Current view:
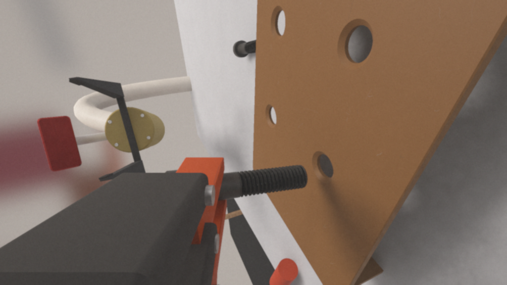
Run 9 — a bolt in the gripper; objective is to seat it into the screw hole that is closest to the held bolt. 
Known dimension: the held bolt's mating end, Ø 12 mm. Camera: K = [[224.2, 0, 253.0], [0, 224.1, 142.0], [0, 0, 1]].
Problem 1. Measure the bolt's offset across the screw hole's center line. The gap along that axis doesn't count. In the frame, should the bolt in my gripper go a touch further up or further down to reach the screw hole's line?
up
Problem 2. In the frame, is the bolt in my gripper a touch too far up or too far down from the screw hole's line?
down
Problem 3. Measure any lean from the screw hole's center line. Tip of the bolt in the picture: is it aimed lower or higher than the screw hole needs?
lower
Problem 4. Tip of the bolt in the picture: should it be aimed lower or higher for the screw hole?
higher
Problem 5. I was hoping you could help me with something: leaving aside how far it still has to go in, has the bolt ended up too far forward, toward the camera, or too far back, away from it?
back
